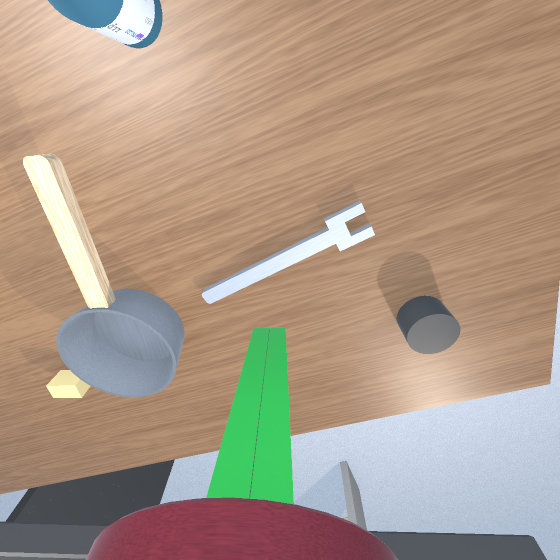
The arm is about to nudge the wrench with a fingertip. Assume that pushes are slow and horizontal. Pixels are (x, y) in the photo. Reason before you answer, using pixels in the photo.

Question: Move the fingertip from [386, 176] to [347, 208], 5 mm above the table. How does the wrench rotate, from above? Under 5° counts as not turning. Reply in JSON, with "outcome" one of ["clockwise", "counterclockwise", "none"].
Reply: Center of mass: [287, 257]
The line of the push goes through the center of mass.
That leaves almost no lever to turn it.
Answer: {"outcome": "none"}
